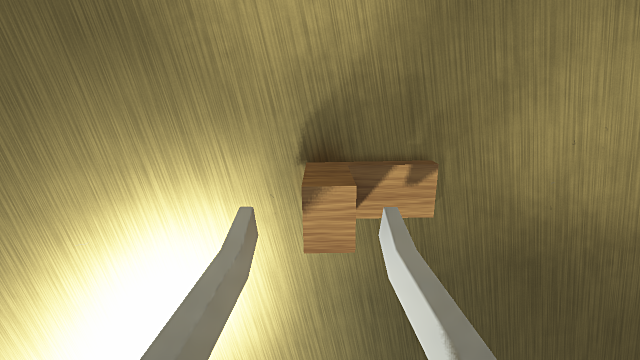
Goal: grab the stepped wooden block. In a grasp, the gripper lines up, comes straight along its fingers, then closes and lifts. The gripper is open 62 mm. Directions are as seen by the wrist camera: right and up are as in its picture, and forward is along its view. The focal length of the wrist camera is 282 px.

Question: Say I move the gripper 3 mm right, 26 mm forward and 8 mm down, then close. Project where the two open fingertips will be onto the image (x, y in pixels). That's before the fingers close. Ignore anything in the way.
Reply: (271, 228) and (376, 228)

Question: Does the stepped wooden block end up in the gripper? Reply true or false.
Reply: true
